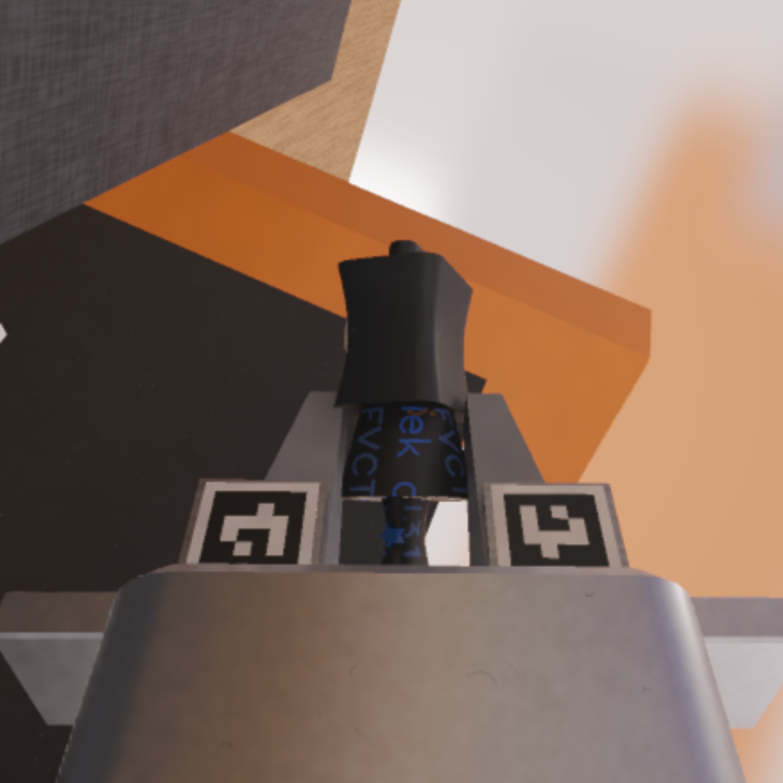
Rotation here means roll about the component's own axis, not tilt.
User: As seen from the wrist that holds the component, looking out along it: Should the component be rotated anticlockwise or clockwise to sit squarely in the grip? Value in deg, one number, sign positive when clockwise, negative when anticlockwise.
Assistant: 20.1
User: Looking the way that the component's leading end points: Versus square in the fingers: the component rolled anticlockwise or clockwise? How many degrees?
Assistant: Anticlockwise, 20.1 degrees
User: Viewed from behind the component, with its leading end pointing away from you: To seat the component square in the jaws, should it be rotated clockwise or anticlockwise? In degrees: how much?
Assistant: Clockwise, 20.1 degrees
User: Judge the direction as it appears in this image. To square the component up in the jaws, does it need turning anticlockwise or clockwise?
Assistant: Clockwise
